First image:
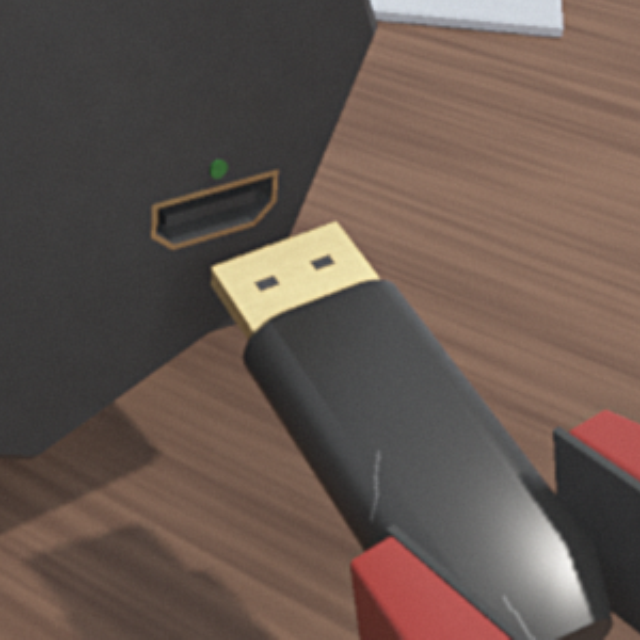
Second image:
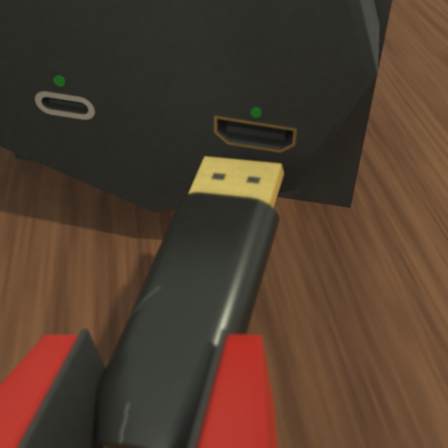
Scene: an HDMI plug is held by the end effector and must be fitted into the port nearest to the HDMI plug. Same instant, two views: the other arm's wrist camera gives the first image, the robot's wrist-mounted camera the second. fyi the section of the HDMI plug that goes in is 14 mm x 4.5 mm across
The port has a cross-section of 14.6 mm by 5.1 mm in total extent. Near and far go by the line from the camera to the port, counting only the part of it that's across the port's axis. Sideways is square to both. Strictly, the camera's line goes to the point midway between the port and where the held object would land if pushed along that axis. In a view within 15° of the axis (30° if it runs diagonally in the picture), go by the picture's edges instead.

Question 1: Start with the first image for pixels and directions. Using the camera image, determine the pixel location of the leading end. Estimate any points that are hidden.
[272, 257]
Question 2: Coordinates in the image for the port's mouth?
[215, 212]
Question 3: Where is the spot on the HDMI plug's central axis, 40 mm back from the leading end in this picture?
[506, 590]
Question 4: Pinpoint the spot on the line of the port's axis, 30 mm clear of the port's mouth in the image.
[397, 363]
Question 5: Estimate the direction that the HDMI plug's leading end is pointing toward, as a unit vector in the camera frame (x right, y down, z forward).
[-0.37, -0.61, 0.70]
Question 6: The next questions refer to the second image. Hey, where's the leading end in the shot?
[245, 167]
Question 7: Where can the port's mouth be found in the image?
[255, 135]
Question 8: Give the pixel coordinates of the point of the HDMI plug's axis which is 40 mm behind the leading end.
[161, 399]
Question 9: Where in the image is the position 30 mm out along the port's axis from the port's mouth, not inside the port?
[215, 247]
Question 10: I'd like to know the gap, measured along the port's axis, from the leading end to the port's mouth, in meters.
0.010 m
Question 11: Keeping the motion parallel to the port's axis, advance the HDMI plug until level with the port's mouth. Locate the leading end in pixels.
[256, 136]
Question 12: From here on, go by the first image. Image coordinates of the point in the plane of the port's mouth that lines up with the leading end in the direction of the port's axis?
[217, 212]
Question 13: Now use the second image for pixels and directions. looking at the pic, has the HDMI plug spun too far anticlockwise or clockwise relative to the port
anticlockwise
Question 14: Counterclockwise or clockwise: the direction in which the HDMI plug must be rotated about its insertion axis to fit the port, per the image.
clockwise
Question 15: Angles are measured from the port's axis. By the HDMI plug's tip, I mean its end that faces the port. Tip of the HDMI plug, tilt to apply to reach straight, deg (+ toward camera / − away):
-15°
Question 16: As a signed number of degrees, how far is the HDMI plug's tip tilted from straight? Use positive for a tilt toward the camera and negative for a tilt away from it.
+15°
